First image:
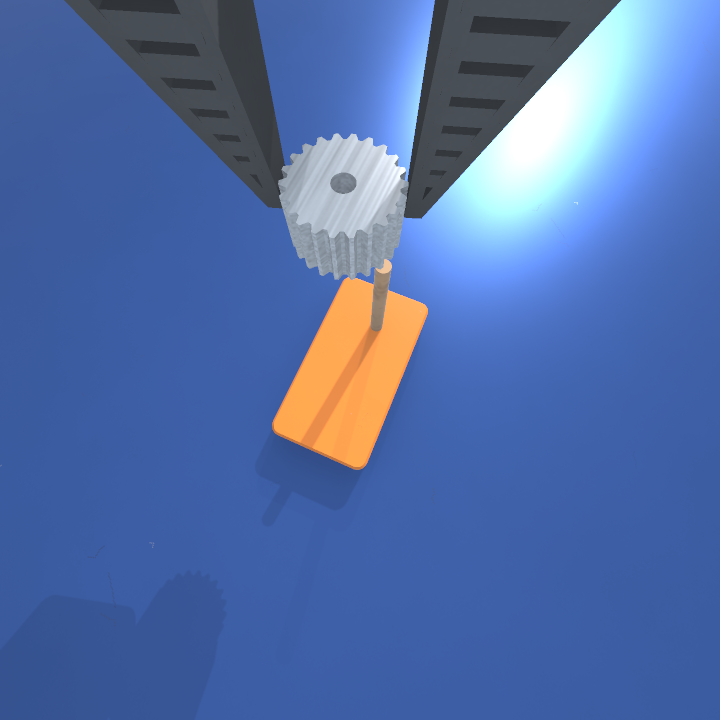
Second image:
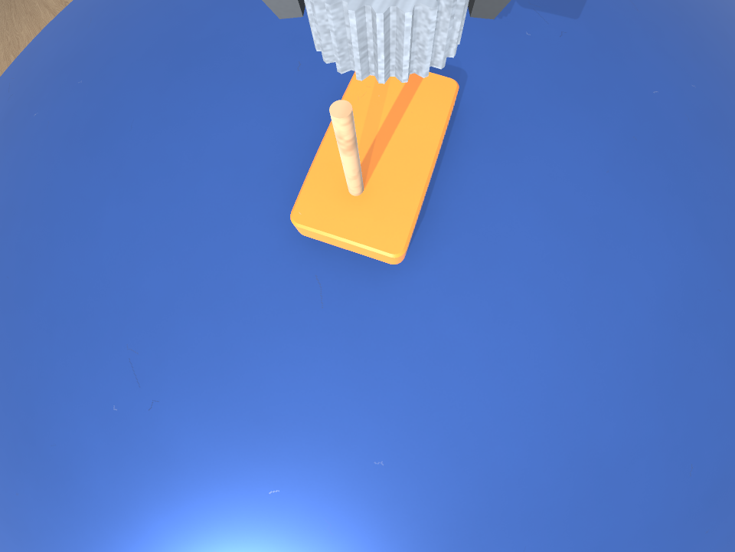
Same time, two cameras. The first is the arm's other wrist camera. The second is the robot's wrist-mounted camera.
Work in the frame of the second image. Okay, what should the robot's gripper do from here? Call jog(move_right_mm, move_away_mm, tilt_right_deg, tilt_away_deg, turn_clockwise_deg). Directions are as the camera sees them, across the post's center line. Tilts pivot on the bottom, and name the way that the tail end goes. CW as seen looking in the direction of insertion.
jog(-11.3, -3.4, 0, 0, 0)
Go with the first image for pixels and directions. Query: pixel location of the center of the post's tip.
[383, 266]
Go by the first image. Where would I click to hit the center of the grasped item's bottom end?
[346, 232]
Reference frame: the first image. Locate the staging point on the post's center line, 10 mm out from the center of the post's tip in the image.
[385, 247]
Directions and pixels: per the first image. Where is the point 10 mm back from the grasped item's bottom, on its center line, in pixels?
[344, 204]
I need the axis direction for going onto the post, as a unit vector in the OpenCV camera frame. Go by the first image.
[0.00, 0.30, 0.95]
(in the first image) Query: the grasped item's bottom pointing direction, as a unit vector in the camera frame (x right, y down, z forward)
[0.00, 0.30, 0.95]
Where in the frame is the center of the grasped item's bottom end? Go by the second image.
[386, 29]
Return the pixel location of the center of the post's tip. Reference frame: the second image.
[340, 108]
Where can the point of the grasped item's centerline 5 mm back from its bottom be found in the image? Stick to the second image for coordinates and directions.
[386, 11]
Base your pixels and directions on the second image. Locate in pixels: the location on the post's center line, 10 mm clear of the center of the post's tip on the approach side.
[335, 83]
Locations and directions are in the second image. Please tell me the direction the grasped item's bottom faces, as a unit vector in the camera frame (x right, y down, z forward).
[0.05, 0.17, 0.98]
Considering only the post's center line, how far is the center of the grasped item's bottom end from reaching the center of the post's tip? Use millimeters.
21.6 mm
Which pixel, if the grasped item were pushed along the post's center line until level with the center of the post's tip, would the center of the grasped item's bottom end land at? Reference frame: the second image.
[387, 93]
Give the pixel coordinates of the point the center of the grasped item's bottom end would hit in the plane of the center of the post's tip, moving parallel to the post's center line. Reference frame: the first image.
[348, 275]
